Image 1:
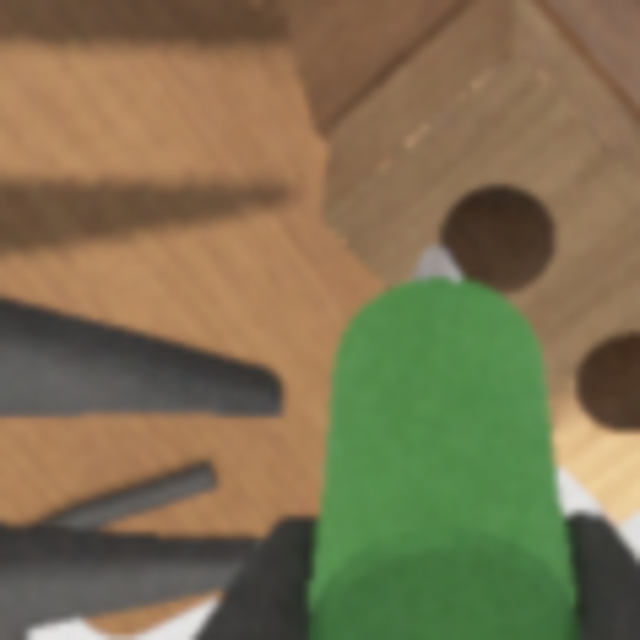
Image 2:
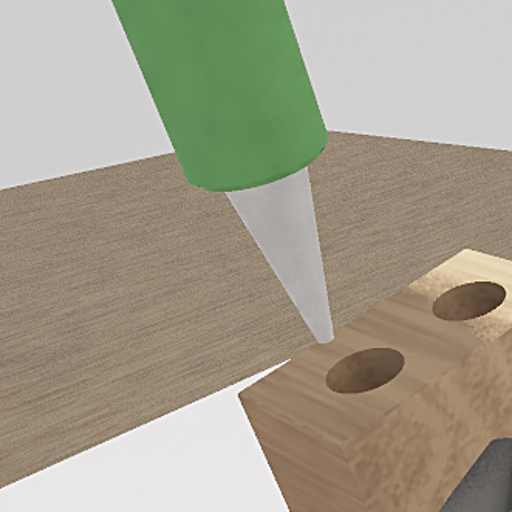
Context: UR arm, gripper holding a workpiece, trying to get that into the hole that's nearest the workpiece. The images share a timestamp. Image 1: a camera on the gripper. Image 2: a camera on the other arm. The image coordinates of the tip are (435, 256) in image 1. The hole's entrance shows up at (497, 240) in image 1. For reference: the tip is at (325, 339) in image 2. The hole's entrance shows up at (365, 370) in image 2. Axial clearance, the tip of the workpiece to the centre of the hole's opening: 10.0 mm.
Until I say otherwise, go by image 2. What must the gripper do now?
Shift the workpiece 3.7 mm right and 5.8 mm farther from the camera. Then guide it straight in.

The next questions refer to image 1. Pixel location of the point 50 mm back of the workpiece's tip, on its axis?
(440, 505)

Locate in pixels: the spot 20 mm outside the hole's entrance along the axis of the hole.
(504, 319)

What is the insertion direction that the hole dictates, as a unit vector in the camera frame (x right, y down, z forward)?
[0.02, -0.50, 0.86]

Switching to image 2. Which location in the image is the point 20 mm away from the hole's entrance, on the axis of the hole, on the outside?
(322, 251)

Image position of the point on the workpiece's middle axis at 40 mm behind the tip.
(219, 52)

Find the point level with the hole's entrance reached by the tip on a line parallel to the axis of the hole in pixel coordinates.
(347, 397)

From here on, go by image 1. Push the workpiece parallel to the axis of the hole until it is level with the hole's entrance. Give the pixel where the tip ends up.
(435, 220)
